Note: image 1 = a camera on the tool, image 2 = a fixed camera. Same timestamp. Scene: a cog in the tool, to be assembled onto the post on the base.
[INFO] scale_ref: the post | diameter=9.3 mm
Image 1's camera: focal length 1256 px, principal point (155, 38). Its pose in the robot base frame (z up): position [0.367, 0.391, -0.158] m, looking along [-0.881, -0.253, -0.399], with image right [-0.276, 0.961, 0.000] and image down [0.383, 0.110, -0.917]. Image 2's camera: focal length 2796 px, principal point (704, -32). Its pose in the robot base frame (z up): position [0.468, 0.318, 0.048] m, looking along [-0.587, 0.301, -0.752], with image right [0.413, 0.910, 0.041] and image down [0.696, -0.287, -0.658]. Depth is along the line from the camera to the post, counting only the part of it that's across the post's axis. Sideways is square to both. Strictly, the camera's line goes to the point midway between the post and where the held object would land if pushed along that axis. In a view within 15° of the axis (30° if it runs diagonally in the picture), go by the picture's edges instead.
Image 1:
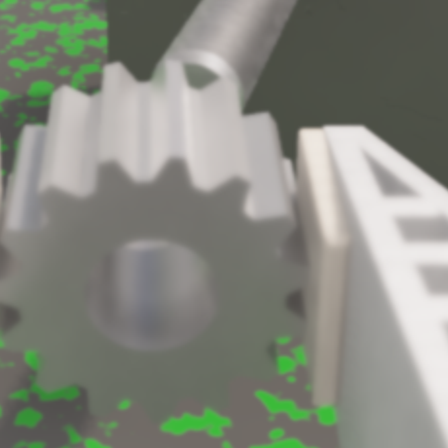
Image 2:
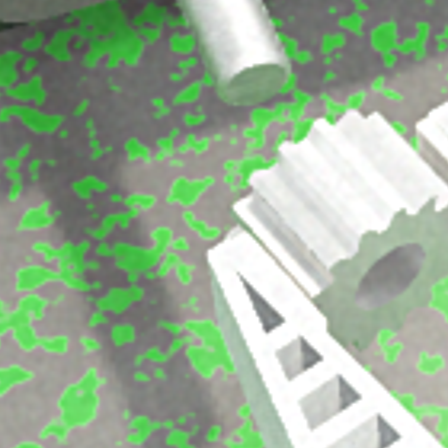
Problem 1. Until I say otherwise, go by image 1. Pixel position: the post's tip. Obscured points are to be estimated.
(193, 98)
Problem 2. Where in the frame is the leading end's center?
(150, 186)
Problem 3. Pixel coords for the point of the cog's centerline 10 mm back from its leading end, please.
(151, 255)
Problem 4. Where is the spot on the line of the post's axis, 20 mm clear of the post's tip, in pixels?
(132, 202)
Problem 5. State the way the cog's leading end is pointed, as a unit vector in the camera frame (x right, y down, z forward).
[-0.01, -0.42, 0.91]
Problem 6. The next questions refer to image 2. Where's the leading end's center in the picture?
(310, 190)
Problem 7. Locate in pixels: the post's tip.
(256, 84)
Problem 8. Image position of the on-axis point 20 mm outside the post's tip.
(312, 211)
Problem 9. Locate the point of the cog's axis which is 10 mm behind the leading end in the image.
(362, 246)
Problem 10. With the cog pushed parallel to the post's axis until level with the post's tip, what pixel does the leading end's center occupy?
(262, 82)
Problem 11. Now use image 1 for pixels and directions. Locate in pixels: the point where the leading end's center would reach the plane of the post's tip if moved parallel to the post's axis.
(201, 98)
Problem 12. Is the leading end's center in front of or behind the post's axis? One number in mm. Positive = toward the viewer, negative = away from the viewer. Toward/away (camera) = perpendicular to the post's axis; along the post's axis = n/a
+0.4
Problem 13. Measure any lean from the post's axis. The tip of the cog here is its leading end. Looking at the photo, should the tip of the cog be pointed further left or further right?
It should be pointed further right.
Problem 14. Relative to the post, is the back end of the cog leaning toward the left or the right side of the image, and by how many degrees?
Toward the right side, 15 degrees
